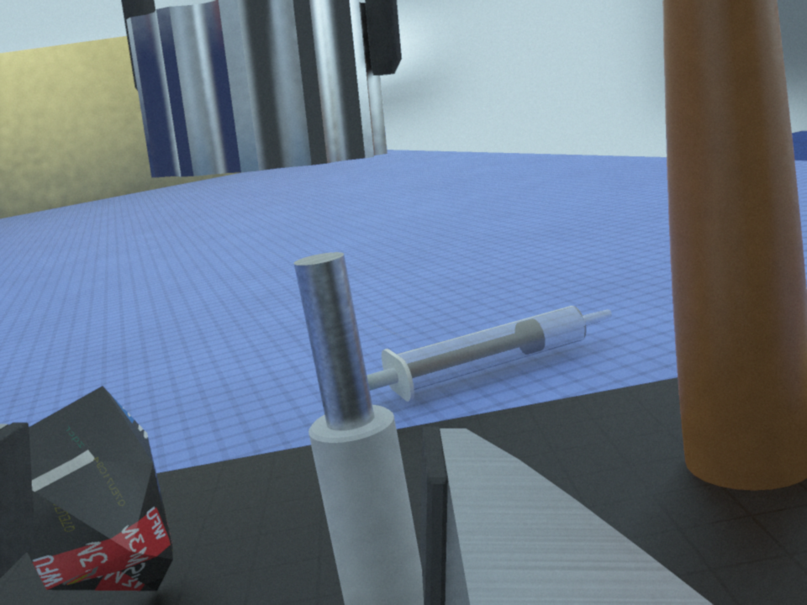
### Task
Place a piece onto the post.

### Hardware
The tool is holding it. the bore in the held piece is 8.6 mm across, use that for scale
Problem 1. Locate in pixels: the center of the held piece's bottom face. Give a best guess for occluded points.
(270, 164)

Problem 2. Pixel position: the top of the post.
(318, 258)

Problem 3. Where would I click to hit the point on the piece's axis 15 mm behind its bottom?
(258, 60)

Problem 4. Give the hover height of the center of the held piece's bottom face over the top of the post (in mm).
16

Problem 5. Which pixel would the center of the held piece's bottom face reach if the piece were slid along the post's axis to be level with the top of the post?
(292, 269)

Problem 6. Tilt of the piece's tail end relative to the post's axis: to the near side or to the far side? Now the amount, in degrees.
1.0 degrees to the far side

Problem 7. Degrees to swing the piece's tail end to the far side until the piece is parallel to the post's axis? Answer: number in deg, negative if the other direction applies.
-1.0

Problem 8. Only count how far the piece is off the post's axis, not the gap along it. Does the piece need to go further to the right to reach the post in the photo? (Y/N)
Y

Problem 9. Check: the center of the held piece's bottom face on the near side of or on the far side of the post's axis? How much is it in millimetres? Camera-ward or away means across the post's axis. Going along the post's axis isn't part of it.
5 mm to the near side

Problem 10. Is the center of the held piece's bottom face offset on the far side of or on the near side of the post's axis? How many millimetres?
5 mm to the near side
